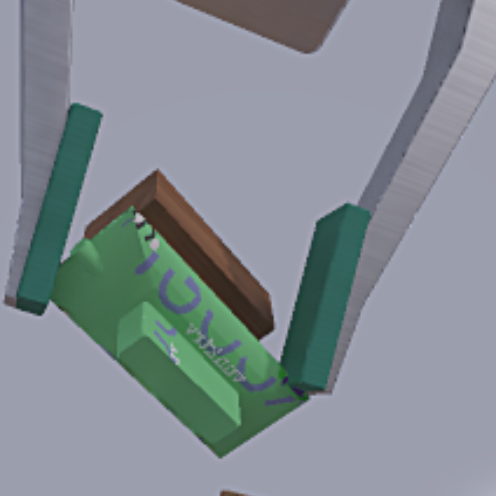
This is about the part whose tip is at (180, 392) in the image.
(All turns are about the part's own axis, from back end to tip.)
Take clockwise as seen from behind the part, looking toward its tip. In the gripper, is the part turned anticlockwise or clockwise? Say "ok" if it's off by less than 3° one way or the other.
Anticlockwise
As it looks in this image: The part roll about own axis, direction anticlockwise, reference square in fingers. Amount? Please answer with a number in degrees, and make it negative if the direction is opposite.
-30
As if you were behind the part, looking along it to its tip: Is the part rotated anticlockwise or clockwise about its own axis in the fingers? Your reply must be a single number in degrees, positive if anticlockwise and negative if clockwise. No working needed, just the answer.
30
